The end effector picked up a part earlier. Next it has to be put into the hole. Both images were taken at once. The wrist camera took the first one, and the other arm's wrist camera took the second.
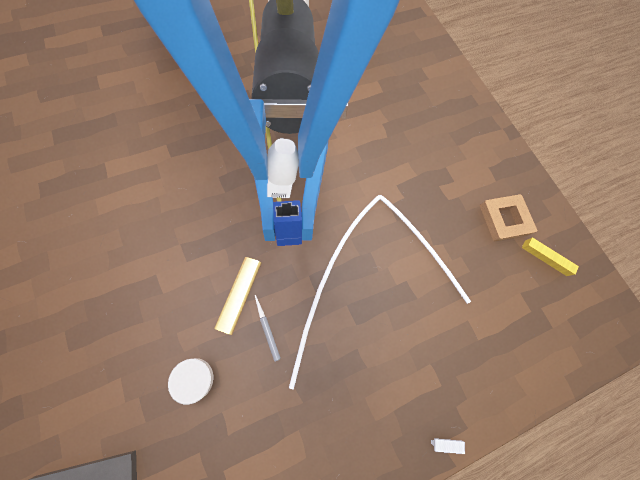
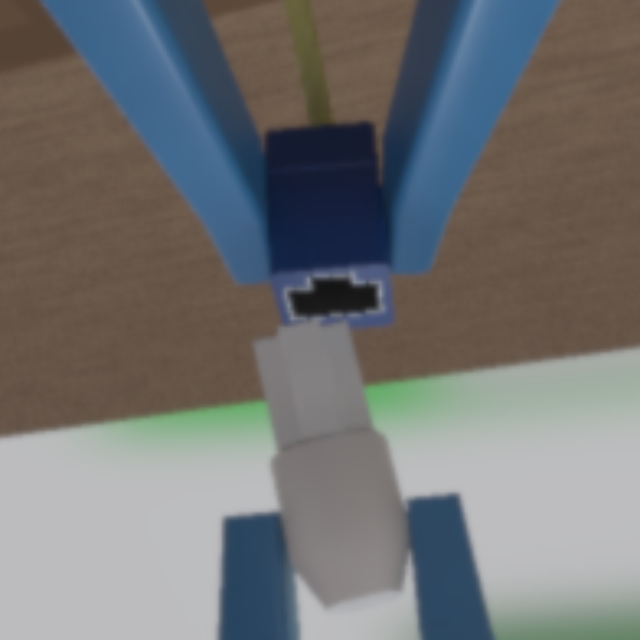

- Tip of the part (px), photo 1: (278, 192)
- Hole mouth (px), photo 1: (287, 211)
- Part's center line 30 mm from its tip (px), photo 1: (284, 152)
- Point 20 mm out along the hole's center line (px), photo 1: (285, 185)
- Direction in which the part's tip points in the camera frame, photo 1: [-0.21, 0.47, 0.86]
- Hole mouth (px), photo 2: (334, 300)
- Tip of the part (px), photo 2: (302, 340)
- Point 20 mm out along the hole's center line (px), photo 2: (344, 435)
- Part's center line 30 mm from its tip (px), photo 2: (357, 572)
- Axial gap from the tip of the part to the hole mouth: 9.0 mm
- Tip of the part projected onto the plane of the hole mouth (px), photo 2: (299, 280)
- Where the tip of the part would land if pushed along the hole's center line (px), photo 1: (279, 204)

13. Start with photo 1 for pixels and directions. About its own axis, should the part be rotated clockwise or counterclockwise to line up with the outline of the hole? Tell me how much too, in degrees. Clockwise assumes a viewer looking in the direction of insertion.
Counterclockwise, 1 degree

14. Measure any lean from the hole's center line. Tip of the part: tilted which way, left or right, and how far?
9° to the left

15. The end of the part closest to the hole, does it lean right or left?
It leans left.

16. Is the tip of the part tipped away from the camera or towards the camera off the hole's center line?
Away

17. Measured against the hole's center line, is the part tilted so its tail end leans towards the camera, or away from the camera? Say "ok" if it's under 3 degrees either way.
Towards

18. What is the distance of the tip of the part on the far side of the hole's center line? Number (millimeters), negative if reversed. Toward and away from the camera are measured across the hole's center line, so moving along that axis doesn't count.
5.6

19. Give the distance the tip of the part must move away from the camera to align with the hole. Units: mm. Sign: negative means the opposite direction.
-5.6

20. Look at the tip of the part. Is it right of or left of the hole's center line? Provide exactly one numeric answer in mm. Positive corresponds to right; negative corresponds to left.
-3.9

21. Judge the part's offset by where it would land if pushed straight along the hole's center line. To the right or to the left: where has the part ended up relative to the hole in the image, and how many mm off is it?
To the left, 3.9 mm

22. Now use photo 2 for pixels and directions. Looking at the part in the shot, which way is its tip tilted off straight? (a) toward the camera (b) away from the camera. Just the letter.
a

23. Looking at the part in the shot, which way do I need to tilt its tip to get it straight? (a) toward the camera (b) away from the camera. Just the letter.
b
